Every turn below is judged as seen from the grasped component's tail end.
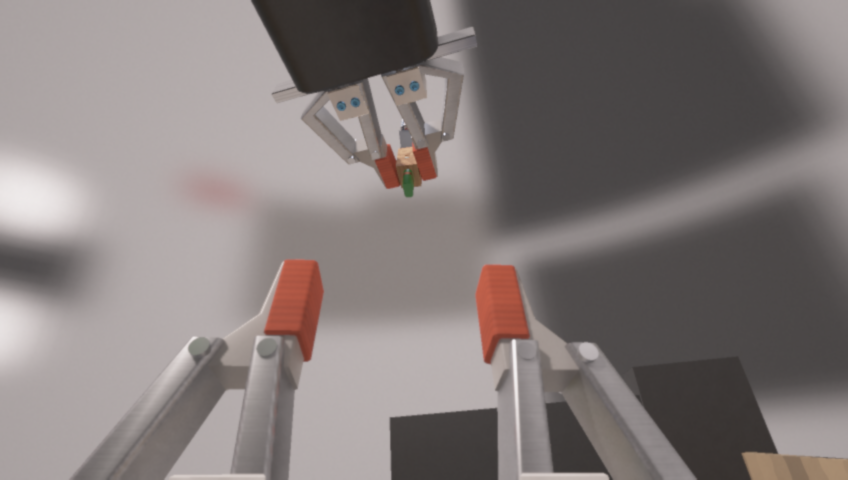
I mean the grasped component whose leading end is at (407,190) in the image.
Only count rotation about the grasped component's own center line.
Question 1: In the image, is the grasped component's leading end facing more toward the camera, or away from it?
Toward
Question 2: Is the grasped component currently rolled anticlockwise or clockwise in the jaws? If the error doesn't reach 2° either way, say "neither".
Anticlockwise
